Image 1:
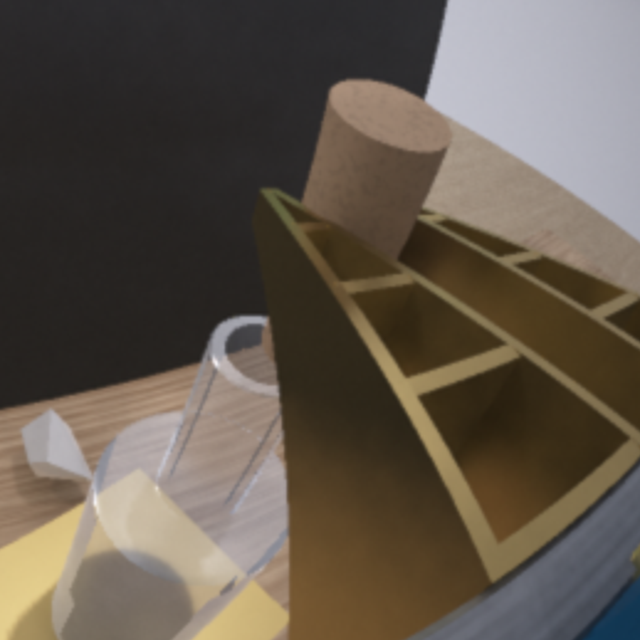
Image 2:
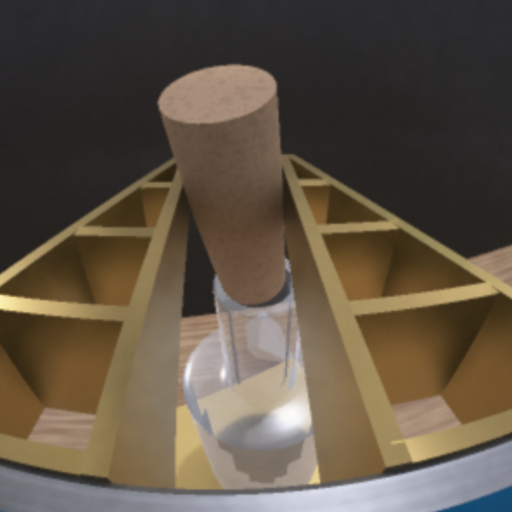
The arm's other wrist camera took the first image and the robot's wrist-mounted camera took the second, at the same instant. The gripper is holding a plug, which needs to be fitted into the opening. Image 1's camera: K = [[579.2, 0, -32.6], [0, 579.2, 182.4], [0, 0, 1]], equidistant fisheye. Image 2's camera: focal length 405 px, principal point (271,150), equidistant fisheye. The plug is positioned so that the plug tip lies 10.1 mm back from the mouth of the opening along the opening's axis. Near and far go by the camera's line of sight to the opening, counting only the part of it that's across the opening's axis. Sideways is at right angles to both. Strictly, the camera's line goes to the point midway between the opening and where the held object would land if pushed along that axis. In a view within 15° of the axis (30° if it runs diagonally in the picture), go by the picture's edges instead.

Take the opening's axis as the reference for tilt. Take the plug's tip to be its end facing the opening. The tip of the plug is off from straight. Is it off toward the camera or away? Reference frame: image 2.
away
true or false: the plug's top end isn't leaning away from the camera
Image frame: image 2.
true
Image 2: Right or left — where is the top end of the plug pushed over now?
It is pushed over to the left.
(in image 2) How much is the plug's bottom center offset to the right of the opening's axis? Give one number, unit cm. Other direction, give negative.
-0.12
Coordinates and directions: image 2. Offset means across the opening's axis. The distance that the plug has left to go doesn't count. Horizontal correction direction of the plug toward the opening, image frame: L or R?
R
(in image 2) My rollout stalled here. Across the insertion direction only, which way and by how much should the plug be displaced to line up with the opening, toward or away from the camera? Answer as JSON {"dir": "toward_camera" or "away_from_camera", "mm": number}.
{"dir": "away_from_camera", "mm": 8.1}
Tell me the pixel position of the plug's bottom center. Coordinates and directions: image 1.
(299,343)
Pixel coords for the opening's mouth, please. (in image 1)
(265,353)
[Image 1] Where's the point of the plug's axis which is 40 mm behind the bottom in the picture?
(389,119)
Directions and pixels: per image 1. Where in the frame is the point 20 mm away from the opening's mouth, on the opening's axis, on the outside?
(301,261)
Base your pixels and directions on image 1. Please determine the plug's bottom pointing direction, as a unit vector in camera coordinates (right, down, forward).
[0.09, 0.80, 0.60]
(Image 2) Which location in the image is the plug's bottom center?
(252,277)
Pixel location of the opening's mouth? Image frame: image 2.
(258,282)
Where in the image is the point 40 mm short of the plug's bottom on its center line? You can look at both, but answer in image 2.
(217,97)
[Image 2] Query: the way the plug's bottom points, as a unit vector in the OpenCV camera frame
[0.09, 0.80, 0.60]
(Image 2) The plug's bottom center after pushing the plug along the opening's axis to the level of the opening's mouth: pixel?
(254,309)
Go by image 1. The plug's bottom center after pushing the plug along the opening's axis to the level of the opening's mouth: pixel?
(278,387)
